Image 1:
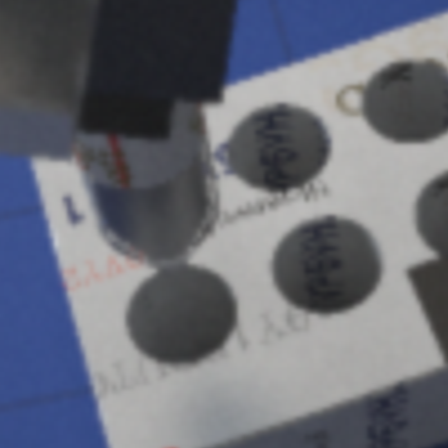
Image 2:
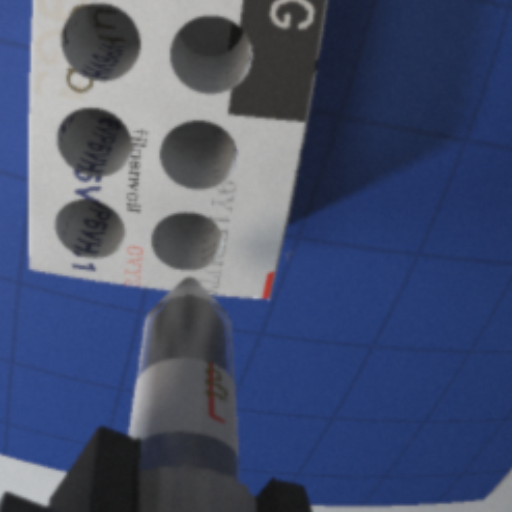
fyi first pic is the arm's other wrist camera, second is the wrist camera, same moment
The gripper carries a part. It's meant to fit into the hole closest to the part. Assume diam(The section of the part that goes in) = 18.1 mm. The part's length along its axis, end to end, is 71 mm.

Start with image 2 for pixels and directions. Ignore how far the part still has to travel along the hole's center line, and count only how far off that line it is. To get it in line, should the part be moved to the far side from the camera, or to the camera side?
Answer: To the far side from the camera, 1.0 mm.

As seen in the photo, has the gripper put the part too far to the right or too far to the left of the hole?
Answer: It has put it too far to the right.

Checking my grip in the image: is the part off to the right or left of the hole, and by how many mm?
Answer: Right, 1.4 mm

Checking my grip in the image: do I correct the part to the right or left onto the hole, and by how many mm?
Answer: Left, 1.4 mm

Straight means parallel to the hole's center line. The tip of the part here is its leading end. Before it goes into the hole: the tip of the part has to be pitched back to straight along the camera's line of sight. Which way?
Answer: Toward the lens
